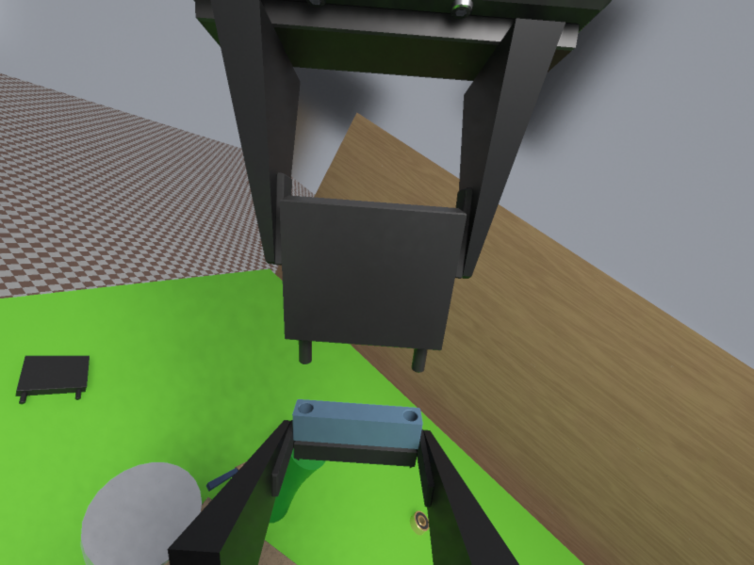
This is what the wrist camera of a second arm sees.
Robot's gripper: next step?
It's lined up and straight, so guide it straight in.
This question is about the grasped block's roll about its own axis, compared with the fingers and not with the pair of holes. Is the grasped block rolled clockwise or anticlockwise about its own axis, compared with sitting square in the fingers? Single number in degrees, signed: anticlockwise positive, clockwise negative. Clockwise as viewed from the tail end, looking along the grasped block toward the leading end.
0.0
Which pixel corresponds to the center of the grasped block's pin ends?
[361, 365]
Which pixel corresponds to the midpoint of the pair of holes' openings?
[358, 411]
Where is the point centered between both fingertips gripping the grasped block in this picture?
[368, 269]
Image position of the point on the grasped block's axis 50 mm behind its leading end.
[372, 223]
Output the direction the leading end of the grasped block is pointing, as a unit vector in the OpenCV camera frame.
[-0.07, 0.92, 0.39]
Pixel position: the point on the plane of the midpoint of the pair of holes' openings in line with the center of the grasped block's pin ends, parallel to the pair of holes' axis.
[358, 411]
